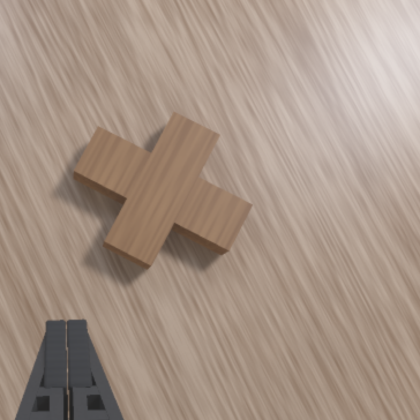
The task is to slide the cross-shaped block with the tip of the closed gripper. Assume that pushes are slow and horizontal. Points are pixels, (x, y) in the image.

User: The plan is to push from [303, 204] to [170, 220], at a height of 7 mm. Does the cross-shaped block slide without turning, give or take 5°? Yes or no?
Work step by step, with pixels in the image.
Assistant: In the image, it goes mostly left.
The center of mass is at [160, 191].
The push's line passes below the center of mass.
Pushing left, below the center of mass, turns it clockwise.
Answer: No
